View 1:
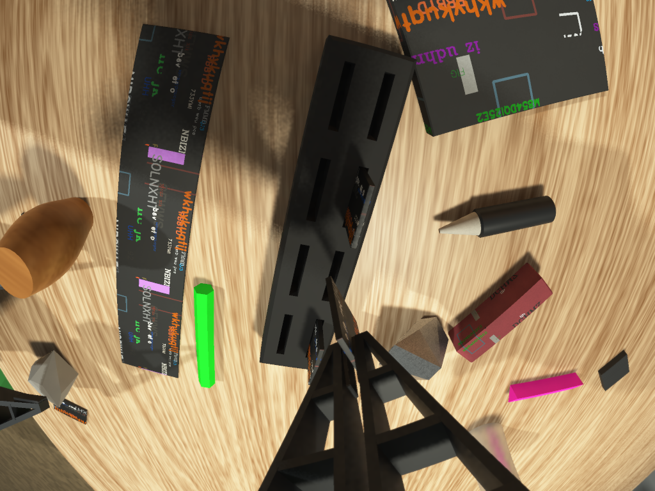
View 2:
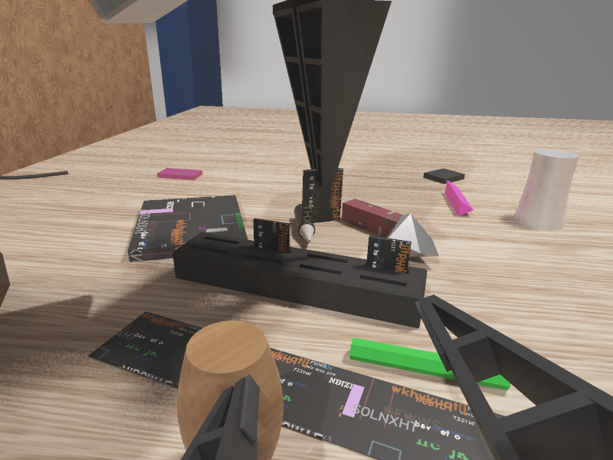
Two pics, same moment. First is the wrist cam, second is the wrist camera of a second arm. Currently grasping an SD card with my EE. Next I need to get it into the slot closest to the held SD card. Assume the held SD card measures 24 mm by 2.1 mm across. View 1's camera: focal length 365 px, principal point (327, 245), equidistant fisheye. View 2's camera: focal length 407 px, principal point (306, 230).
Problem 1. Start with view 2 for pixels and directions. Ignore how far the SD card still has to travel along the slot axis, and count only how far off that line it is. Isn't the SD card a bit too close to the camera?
No

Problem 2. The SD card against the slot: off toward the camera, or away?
away

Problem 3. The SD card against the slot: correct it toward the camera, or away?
toward the camera

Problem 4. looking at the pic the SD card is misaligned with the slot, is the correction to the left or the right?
to the right

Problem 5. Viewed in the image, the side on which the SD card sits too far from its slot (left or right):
Left

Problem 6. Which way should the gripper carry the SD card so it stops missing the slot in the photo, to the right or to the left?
It should carry it to the right.

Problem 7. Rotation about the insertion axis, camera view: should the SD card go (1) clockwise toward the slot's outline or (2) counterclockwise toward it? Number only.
1

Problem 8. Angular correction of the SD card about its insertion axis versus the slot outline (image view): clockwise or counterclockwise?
clockwise

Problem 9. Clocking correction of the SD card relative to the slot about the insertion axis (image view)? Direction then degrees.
CW 39 deg

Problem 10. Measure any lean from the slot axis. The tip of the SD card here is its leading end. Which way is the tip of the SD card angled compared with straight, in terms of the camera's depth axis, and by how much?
Toward the camera, 2°

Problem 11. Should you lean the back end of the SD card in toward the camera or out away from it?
toward
